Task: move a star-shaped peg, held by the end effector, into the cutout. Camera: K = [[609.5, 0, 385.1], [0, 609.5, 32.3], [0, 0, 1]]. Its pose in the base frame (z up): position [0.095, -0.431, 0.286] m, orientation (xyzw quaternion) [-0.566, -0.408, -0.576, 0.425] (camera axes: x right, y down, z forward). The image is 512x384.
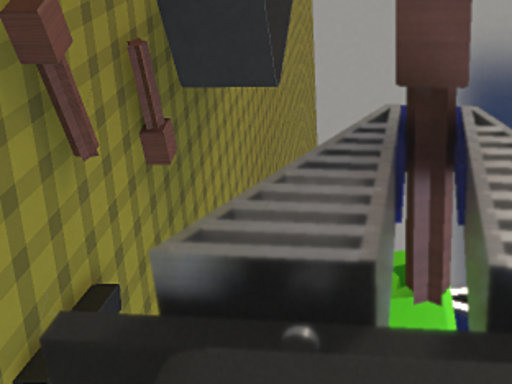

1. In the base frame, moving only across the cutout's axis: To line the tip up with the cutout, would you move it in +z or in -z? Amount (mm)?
-z, 3.1 mm
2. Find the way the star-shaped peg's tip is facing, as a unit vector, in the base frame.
[1.00, 0.03, 0.01]
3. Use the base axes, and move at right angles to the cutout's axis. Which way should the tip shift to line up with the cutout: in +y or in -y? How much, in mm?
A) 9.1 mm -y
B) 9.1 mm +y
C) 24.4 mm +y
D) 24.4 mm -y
B
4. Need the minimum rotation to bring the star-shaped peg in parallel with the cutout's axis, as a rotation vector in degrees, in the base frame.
[0, -8, 0]
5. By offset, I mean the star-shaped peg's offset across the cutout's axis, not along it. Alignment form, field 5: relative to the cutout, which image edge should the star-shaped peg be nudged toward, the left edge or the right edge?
Left edge
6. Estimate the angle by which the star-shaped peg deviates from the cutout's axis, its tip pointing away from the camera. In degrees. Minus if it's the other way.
-0.1
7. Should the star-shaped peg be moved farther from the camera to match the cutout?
Yes
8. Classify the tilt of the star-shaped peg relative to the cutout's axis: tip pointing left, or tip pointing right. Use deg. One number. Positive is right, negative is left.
-8.3
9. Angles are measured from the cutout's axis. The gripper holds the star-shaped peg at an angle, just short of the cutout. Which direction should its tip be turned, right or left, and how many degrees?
Right, 8.3 degrees
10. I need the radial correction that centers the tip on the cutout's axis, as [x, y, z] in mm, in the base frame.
[0.2, 9.1, -3.1]
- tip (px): (427, 291)
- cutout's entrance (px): (413, 272)
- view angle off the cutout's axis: 48.8°
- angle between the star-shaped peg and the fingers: 90.0°
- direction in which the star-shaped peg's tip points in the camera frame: [0.01, 0.94, 0.33]
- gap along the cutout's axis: 1.0 mm
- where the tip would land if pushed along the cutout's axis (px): (428, 294)
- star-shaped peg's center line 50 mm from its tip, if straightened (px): (400, 124)
